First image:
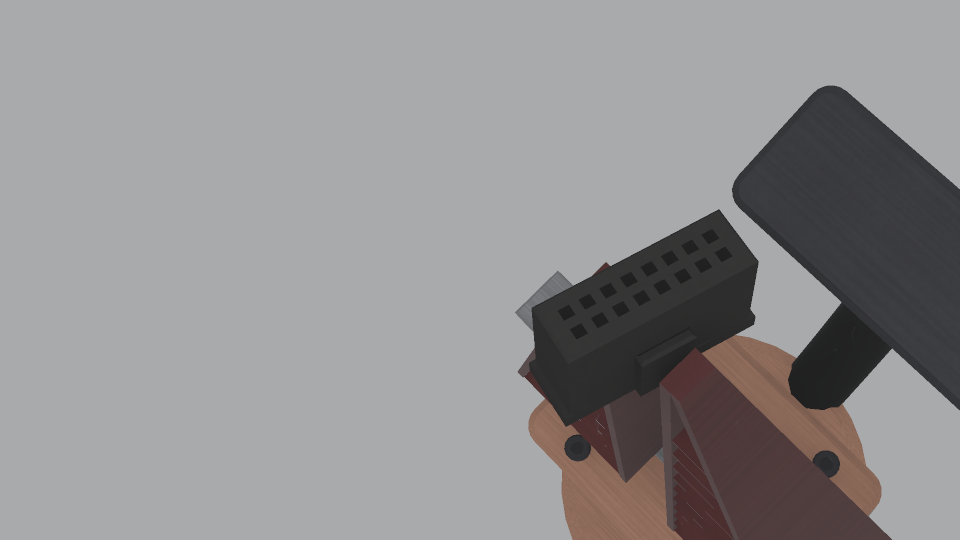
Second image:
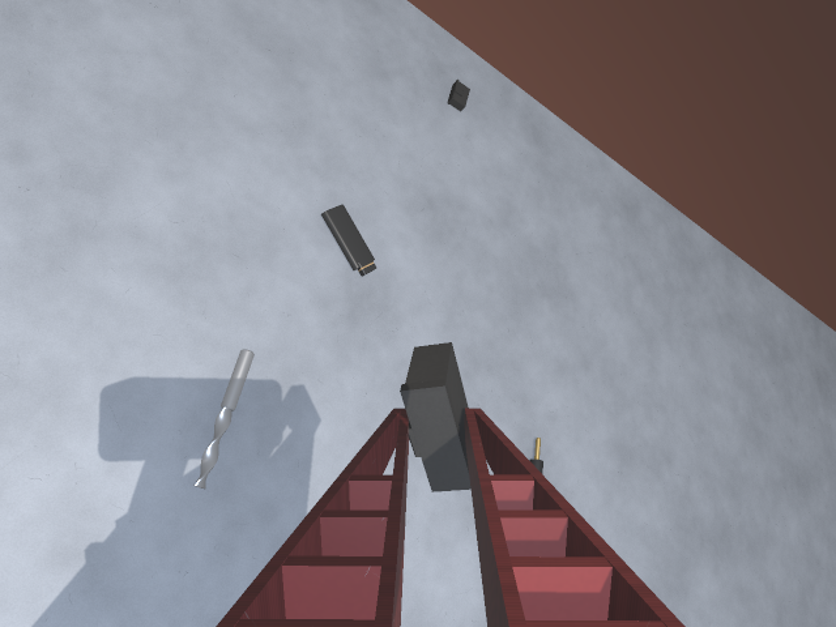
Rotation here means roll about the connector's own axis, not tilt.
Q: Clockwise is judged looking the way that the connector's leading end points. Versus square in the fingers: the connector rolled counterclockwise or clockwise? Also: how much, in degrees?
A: counterclockwise, 13.4 degrees
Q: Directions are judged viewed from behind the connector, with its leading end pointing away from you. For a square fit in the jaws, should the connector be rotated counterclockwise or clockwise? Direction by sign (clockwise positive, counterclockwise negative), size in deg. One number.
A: 13.4
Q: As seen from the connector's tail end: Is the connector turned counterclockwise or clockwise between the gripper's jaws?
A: counterclockwise
